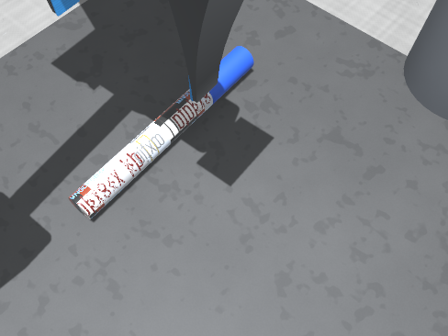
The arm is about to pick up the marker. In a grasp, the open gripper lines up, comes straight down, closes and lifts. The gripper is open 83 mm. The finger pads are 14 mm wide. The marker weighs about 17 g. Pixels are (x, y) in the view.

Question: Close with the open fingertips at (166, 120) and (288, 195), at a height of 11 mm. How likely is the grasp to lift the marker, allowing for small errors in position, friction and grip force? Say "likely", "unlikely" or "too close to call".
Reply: unlikely
